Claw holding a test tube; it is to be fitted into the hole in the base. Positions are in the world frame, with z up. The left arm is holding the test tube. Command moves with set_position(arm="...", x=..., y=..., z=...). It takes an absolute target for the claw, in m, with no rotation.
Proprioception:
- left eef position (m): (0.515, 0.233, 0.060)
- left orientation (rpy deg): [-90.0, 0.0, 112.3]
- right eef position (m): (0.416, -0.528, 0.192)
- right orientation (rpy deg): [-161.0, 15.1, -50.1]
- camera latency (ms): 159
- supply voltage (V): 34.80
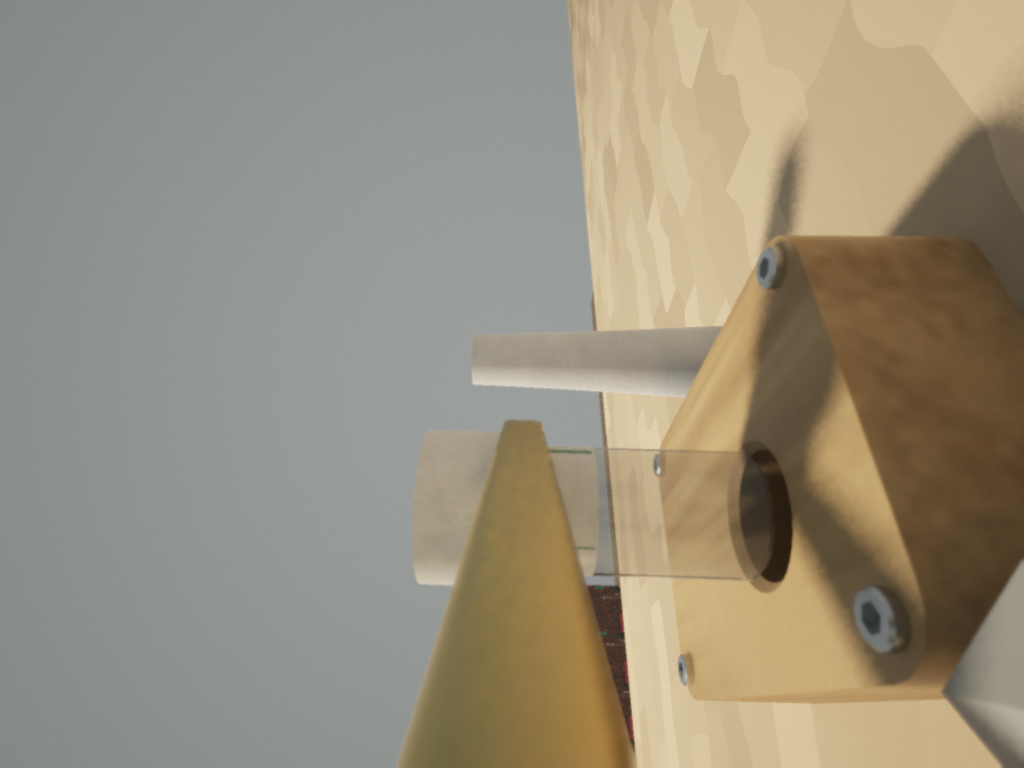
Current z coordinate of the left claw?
0.060
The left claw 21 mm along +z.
set_position(arm="left", x=0.515, y=0.233, z=0.081)
